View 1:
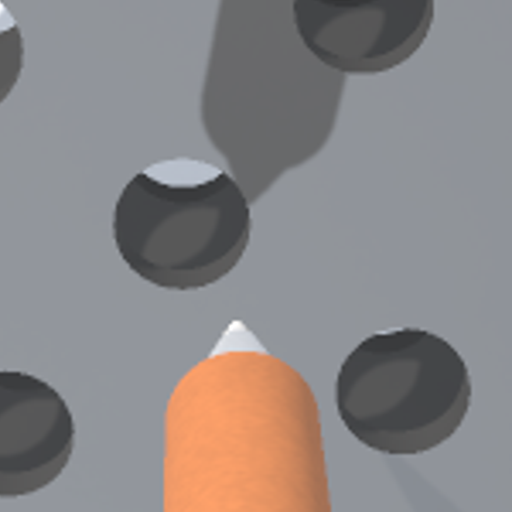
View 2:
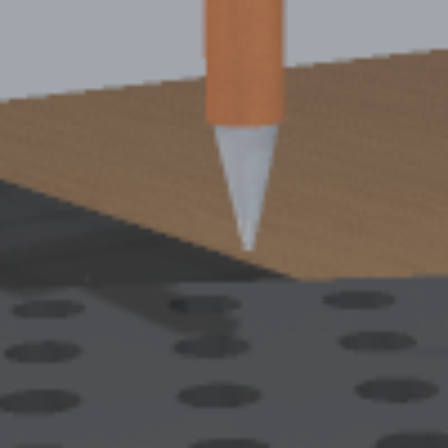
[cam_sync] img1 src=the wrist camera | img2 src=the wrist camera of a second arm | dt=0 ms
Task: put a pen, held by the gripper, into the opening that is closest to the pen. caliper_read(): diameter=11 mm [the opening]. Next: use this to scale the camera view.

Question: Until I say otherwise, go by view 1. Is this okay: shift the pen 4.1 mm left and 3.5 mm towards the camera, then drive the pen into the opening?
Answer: Yes. It's already straight, so go ahead.
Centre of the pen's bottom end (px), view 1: (237, 327)
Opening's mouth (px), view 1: (181, 224)
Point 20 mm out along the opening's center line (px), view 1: (181, 316)
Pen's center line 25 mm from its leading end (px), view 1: (244, 469)
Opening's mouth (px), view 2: (211, 347)
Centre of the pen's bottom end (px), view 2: (248, 249)
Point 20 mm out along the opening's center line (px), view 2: (207, 203)
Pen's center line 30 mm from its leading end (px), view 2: (244, 25)
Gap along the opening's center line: 13.5 mm
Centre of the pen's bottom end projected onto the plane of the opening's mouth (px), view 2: (250, 345)
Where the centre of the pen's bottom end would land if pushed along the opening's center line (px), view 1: (234, 265)
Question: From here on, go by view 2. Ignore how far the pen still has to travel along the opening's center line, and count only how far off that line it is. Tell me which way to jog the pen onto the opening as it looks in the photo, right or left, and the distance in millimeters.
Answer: Left, 5.4 millimeters
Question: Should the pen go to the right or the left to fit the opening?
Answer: It should go to the left.
